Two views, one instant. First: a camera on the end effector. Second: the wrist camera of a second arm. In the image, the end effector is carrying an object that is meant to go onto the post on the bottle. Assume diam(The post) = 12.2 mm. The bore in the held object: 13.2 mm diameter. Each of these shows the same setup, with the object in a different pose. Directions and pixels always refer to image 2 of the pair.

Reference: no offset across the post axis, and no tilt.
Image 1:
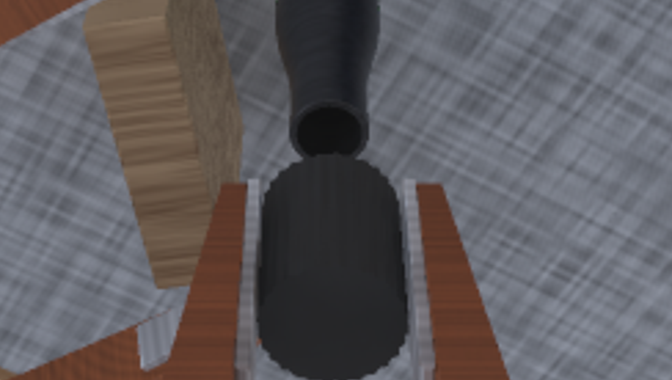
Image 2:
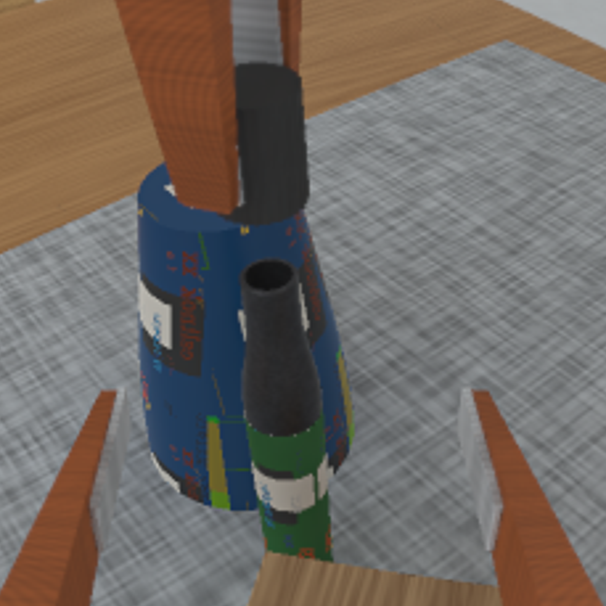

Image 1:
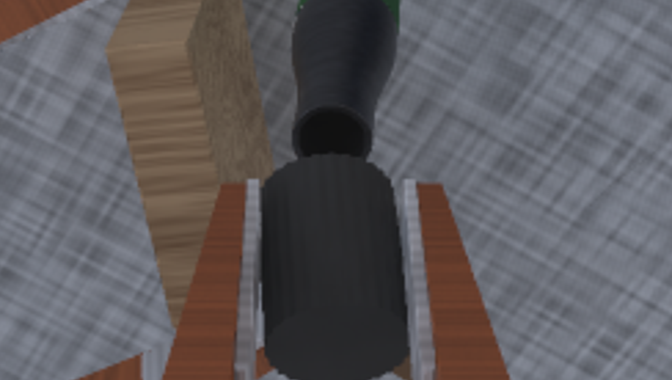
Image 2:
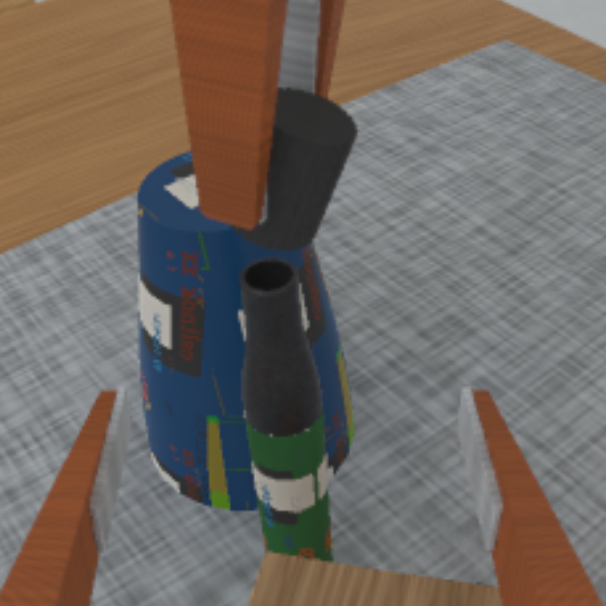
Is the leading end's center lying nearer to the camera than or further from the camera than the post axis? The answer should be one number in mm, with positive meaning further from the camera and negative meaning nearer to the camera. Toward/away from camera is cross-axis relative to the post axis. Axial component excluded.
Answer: -0.7
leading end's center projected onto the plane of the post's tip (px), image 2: (275, 276)

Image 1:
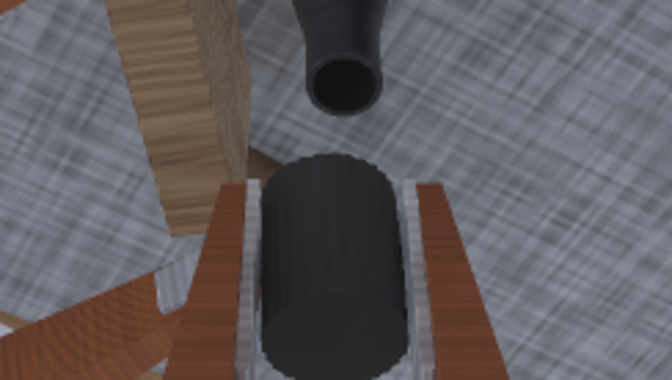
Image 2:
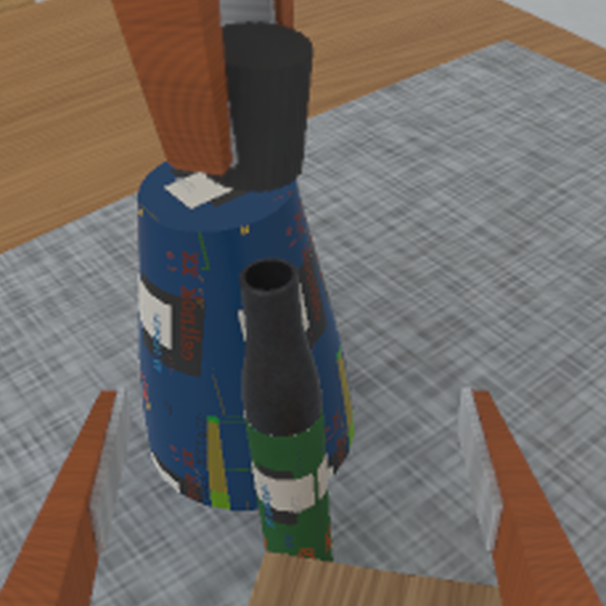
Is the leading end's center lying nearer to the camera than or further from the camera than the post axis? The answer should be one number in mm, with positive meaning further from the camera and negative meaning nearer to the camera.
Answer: -3.0
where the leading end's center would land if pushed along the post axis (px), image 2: (264, 284)

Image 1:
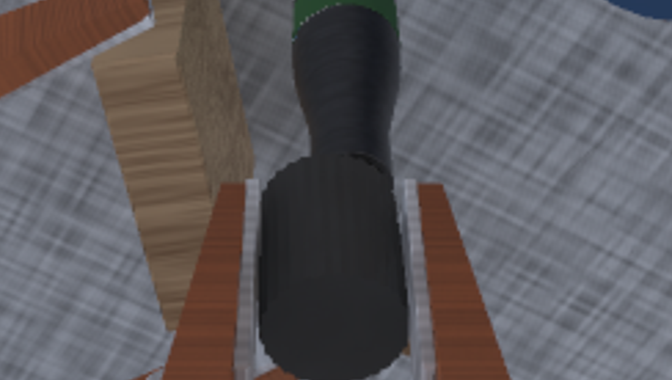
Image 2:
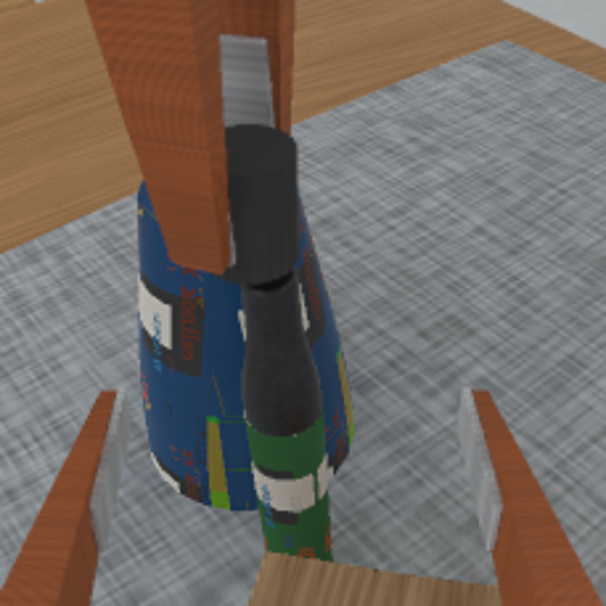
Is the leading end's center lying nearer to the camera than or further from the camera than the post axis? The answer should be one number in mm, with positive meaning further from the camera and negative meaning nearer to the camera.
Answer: -2.3
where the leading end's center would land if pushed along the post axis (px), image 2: (254, 283)

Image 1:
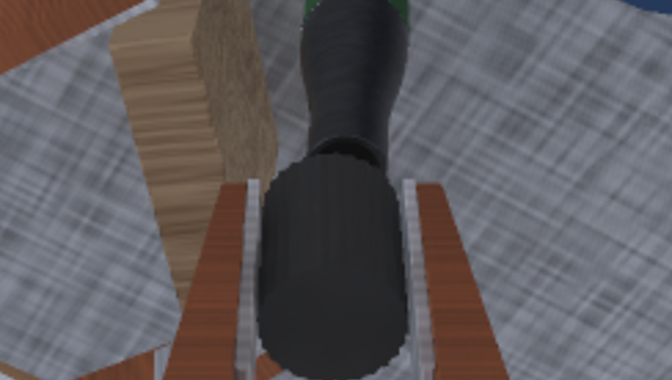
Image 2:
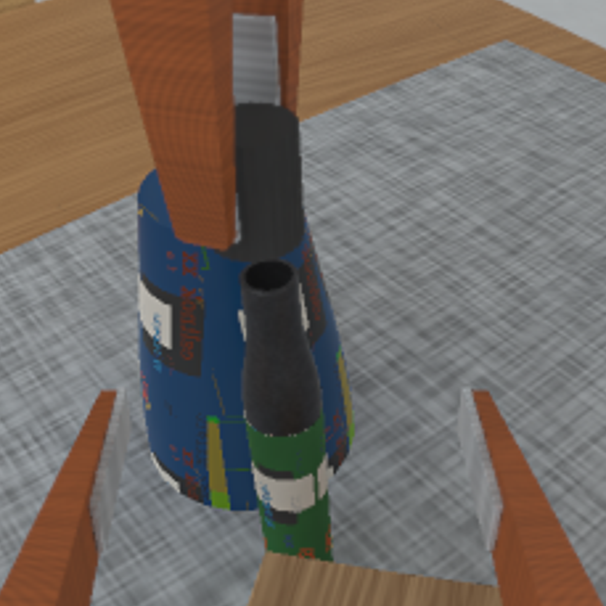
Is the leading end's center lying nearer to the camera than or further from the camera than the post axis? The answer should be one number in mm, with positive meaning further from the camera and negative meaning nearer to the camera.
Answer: -1.1
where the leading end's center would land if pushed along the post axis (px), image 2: (261, 279)
